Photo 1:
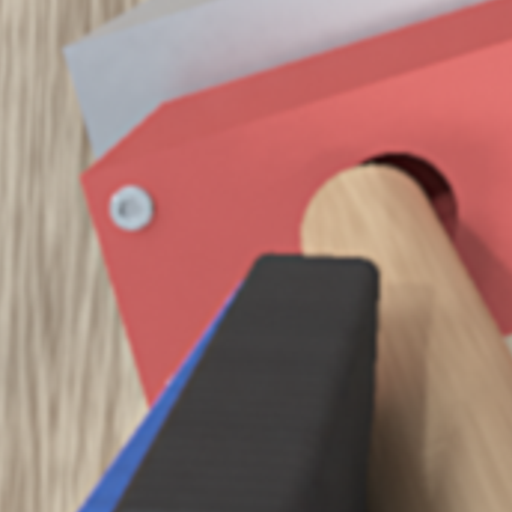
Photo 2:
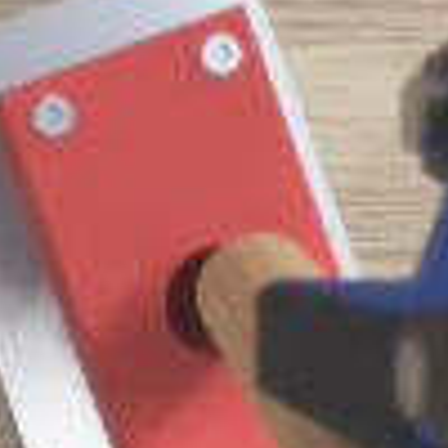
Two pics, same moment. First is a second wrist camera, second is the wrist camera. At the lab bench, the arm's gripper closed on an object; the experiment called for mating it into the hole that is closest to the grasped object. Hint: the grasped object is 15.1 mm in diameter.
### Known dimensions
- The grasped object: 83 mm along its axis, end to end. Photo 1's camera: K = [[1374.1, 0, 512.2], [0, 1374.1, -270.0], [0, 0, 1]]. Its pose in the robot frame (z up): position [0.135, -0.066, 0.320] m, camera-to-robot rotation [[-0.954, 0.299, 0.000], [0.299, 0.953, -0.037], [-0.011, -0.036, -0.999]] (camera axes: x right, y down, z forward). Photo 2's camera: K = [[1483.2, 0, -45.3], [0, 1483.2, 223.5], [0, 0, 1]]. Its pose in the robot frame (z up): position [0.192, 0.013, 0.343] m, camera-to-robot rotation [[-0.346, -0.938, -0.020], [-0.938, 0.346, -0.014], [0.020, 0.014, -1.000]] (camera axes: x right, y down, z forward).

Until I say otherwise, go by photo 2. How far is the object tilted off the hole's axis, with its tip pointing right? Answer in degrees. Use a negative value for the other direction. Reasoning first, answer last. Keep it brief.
Tip at [255, 287]
10 mm back along its center line: [273, 313]
If it were straight, that would be at [274, 292]
The difference has a component of 0.3 px left
At about 8.42 px/mm, that's 0.3 / 8.42 = 0.0 mm
Its tail end leans asin(0.0 / 10) = 0° that way
Answer: 0
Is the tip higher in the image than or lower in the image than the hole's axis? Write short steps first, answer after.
Tip at [255, 287], hole at [223, 302]
Gap along the axis ≈ 11.1 mm
Pushed straight in, it lands at [236, 283]
Its miss has a component of 19.5 px toward the top of the picture
Scale that way ≈ 7.55 px/mm
Offset = 19.5 / 7.55 = 2.6 mm
Answer: Higher
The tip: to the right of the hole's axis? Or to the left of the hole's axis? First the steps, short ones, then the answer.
Tip at [255, 287], hole at [223, 302]
Gap along the axis ≈ 11.1 mm
Pushed straight in, it lands at [236, 283]
Its miss has a component of 13.5 px right
Scale that way ≈ 7.53 px/mm
Offset = 13.5 / 7.53 = 1.8 mm
Answer: Right
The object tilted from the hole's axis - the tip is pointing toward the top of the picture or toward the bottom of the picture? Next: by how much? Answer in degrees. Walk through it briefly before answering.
Tip at [255, 287]
10 mm back along its center line: [273, 313]
If it were straight, that would be at [274, 292]
The difference has a component of 20.8 px toward the bottom of the picture
At about 8.45 px/mm, that's 20.8 / 8.45 = 2.5 mm
Its tail end leans asin(2.5 / 10) = 14° that way, so its tip points toward the top of the picture
Answer: 14° up
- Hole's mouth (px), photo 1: [396, 214]
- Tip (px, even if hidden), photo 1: [365, 227]
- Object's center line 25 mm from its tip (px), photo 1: [399, 312]
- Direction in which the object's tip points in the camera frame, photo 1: [-0.23, 0.02, 0.97]
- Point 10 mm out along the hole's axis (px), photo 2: [239, 307]
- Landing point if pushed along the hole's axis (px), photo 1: [376, 198]
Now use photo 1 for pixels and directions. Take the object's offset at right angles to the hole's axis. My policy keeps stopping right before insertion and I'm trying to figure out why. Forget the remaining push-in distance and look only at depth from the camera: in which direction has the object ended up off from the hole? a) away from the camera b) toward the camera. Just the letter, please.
b
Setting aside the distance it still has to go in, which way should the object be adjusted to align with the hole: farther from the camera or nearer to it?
Farther
